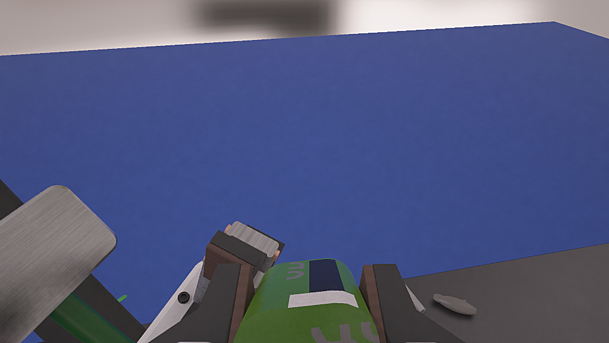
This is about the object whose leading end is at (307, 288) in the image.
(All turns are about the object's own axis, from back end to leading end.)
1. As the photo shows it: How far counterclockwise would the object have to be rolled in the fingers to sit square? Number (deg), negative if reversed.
-6.6

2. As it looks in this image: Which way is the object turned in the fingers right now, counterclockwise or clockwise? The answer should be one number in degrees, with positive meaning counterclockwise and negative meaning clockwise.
6.6
